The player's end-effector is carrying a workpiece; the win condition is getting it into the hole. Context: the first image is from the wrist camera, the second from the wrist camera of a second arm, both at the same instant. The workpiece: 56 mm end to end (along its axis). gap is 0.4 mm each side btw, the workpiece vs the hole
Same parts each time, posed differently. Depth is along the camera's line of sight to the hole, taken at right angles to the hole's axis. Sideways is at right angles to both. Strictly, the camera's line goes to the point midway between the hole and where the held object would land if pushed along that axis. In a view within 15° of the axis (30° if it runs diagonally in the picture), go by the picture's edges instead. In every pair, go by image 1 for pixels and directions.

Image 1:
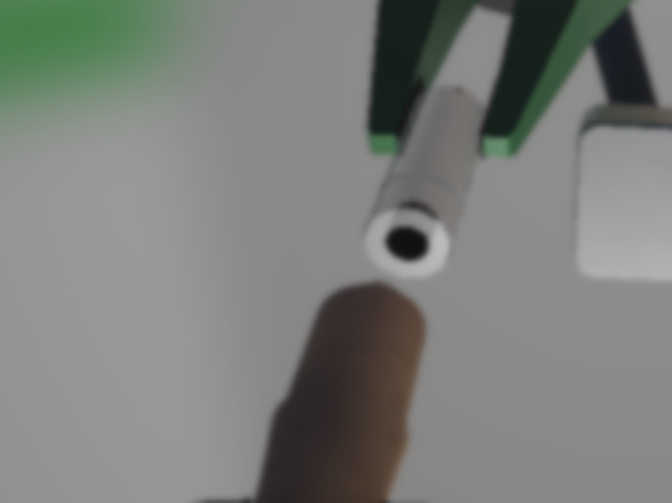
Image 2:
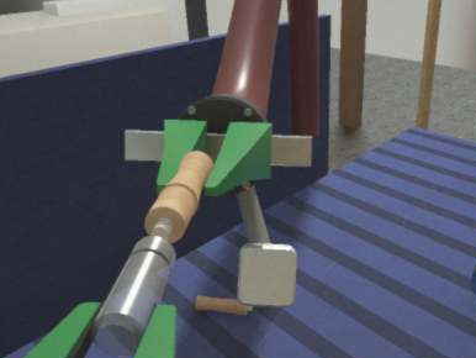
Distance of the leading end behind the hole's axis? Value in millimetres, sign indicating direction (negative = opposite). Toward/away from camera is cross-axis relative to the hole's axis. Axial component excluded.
+0.5

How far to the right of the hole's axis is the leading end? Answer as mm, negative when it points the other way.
-1.0

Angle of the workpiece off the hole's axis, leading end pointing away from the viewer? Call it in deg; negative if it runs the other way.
+1
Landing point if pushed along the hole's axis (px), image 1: [398, 244]
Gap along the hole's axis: 10.5 mm

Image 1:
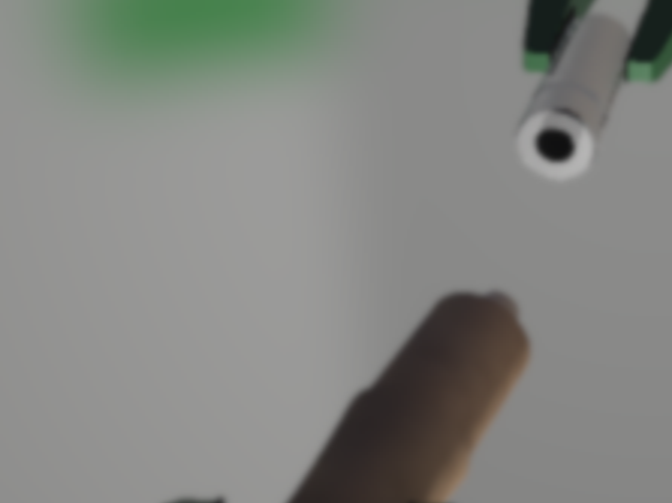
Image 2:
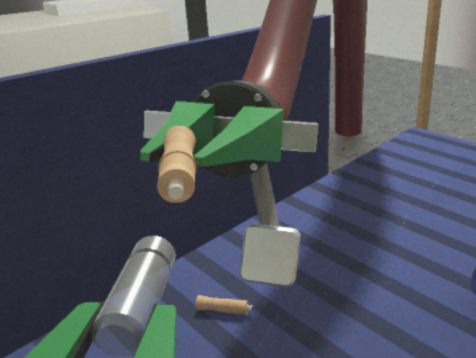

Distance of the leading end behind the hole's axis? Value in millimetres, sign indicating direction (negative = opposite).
+4.8

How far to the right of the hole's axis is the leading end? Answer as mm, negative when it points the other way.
+1.8
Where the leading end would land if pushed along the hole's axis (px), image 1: [555, 175]
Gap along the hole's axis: 29.6 mm

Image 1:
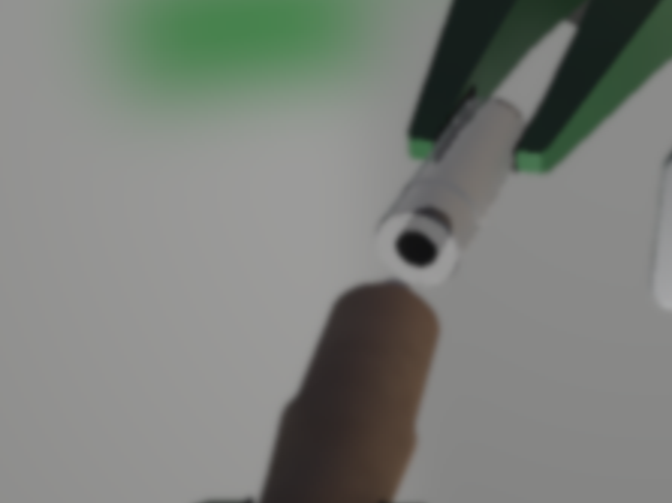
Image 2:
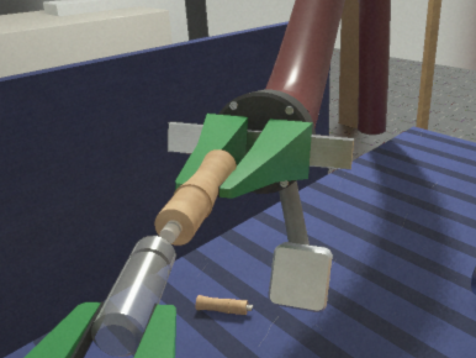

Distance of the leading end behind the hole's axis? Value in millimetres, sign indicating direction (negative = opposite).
-1.0

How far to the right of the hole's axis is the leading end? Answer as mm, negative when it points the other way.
+0.8
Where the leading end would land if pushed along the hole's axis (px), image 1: [424, 247]
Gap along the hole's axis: 10.1 mm

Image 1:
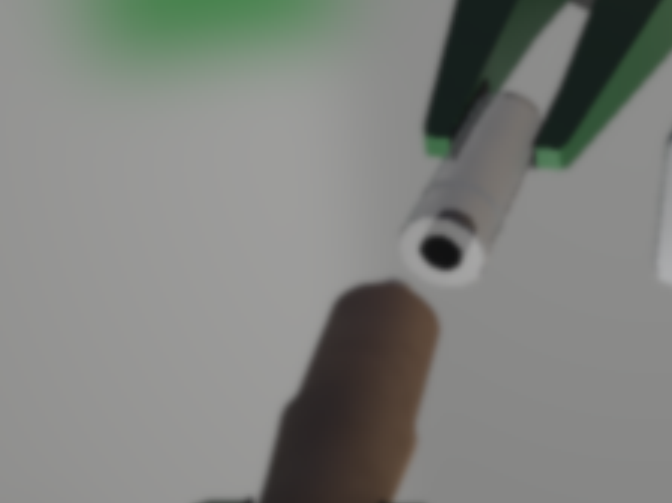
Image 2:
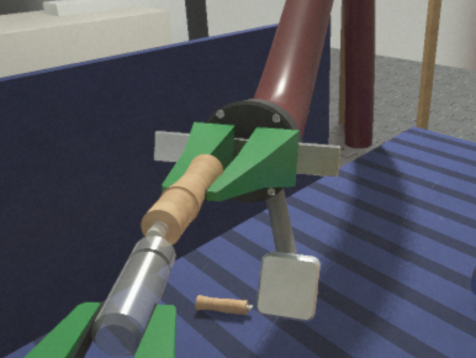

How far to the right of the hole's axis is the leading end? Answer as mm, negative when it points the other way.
-2.6

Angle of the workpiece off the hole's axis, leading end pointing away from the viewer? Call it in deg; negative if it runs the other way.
+4
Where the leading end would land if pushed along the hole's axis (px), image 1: [420, 248]
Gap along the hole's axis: 9.3 mm
